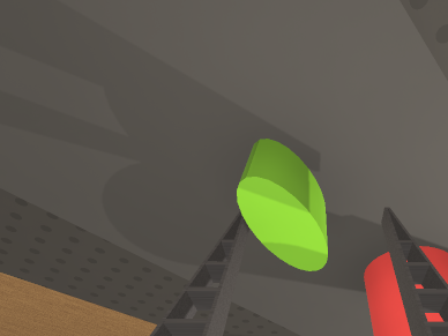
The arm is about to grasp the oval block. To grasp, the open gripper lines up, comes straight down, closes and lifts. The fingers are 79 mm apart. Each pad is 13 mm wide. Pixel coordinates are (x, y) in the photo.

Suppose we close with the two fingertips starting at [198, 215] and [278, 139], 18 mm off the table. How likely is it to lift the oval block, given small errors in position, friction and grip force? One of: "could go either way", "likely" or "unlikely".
could go either way
